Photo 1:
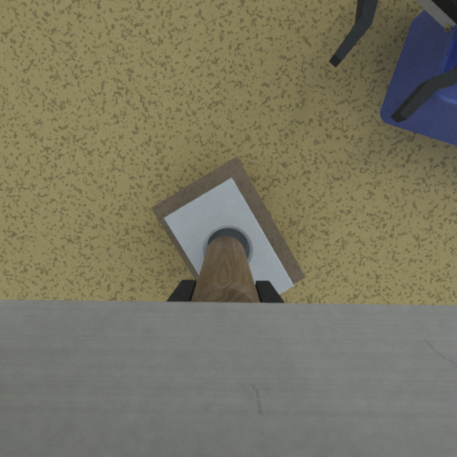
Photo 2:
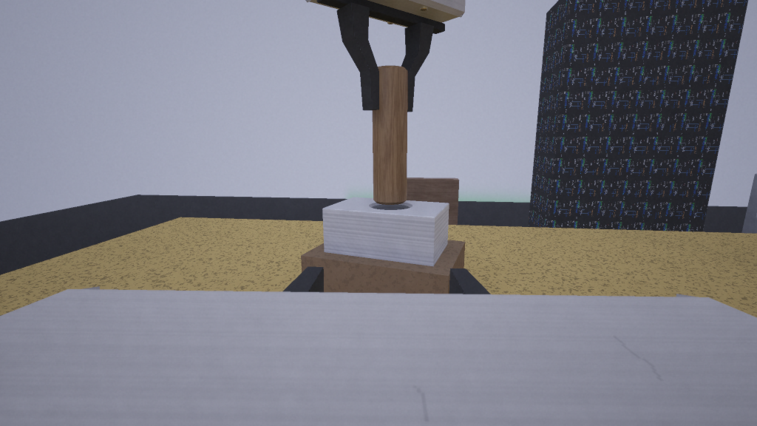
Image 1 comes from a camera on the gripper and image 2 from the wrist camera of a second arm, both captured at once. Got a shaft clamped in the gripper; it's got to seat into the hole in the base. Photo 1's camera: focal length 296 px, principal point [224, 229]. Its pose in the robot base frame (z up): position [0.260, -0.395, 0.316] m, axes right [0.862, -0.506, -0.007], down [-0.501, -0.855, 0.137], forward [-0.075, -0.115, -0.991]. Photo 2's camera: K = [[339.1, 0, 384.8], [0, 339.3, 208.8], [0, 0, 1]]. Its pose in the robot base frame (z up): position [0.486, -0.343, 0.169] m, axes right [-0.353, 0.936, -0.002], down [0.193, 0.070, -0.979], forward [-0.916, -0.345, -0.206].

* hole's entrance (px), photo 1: [227, 250]
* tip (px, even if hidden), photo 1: [225, 254]
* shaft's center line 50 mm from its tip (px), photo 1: [225, 276]
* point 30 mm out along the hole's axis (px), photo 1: [228, 261]
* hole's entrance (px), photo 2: [390, 205]
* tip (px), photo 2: [390, 202]
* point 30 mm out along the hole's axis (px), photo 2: [390, 167]
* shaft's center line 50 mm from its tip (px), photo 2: [389, 137]
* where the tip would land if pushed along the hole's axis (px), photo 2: [390, 204]
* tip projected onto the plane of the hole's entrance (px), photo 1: [225, 254]
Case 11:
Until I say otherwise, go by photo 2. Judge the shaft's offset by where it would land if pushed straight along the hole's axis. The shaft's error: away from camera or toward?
Away from the camera.
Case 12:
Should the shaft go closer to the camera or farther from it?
Closer
